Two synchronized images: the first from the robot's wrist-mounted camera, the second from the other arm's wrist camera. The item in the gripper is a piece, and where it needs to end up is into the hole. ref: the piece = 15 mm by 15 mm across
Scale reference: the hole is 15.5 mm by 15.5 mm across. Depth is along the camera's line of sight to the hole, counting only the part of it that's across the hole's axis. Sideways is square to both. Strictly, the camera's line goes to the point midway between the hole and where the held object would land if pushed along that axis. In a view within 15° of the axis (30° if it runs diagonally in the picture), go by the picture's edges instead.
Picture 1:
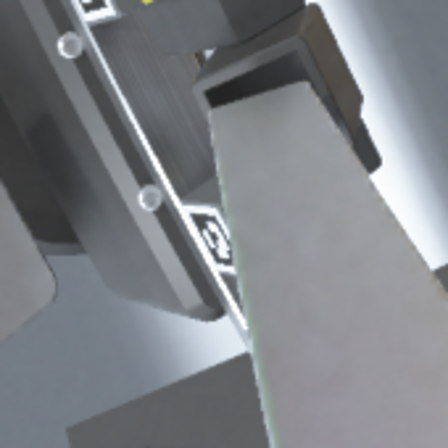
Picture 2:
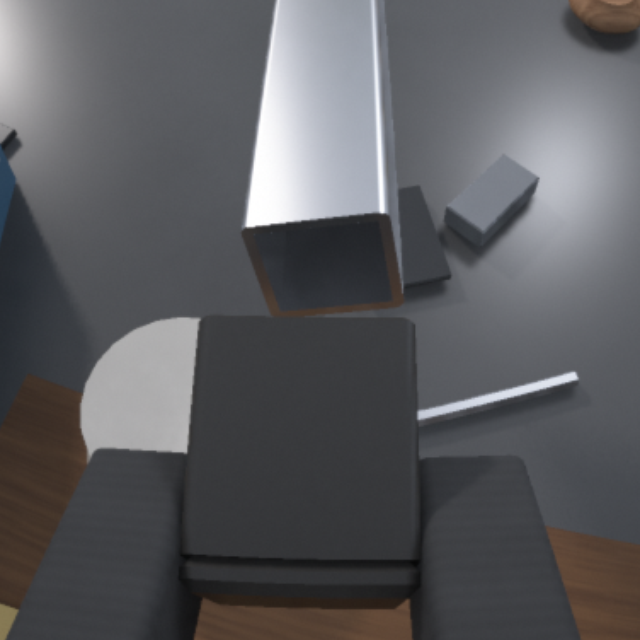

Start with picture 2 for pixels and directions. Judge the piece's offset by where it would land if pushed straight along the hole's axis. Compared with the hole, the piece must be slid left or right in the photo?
Left
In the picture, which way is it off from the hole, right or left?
right
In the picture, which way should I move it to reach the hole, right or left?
left
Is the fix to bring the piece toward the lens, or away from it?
Toward the lens, 0.7 mm.
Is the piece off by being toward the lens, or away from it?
Away from the lens, 0.7 mm.
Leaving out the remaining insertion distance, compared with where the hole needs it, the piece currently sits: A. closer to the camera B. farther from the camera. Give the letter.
B
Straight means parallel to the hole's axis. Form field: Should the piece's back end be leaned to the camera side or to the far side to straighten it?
The back end should be leaned 13° to the camera side.
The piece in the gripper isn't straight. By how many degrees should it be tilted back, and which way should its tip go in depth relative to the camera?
13°, tip away from the camera
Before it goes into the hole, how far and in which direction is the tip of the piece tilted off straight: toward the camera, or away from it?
13° toward the camera
